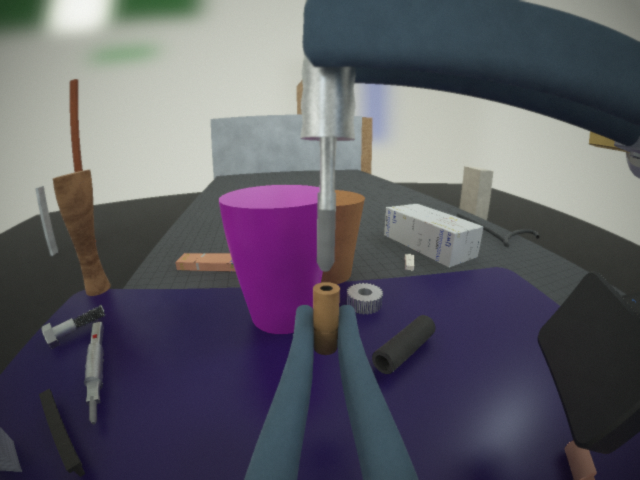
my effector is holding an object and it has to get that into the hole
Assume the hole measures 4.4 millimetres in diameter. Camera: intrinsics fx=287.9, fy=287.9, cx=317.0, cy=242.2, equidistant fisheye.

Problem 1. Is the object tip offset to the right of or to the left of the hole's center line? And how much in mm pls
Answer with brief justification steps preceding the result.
Tip at (325, 269), hole at (326, 288)
Gap along the axis ≈ 19.4 mm
Pushed straight in, it lands at (324, 336)
Its miss has a component of 1.3 px to the left
Scale that way ≈ 3.29 px/mm
Offset = 1.3 / 3.29 = 0.4 mm
Final answer: 0.4 mm left
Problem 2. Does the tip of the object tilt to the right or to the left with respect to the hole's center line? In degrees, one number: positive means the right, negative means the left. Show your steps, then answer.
Tip at (325, 269)
30 mm back along its center line: (327, 136)
If it were straight, that would be at (326, 135)
The difference has a component of 1.7 px to the right
At about 4.76 px/mm, that's 1.7 / 4.76 = 0.4 mm
Its back end leans asin(0.4 / 30) = 1° that way, so its tip points to the left
Final answer: -1
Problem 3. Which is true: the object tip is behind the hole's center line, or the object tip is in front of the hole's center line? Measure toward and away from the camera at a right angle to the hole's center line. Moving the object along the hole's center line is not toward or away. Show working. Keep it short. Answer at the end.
Tip at (325, 269), hole at (326, 288)
Gap along the axis ≈ 19.4 mm
Pushed straight in, it lands at (324, 336)
Its miss has a component of 48.0 px toward the viewer
Scale that way ≈ 1.71 px/mm
Offset = 48.0 / 1.71 = 28.1 mm
Final answer: In front
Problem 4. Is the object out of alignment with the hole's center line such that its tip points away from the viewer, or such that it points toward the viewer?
Toward
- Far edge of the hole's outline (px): (326, 285)
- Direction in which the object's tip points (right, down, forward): [-0.01, 0.96, 0.27]
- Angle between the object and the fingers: 93°
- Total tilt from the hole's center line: 3°
